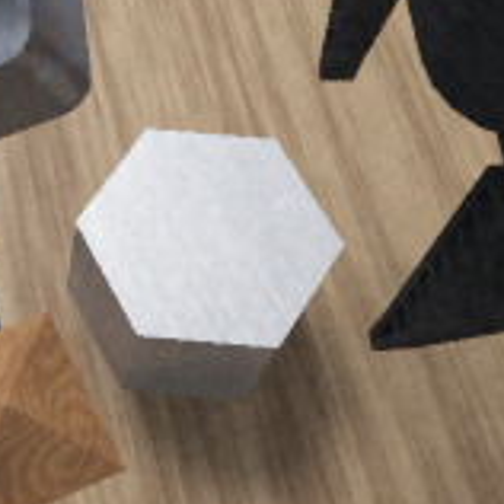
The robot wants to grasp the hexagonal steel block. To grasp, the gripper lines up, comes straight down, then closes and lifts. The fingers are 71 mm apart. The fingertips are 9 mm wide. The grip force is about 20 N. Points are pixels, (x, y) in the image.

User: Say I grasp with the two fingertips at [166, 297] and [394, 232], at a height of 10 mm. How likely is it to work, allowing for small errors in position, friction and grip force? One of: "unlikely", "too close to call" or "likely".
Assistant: unlikely
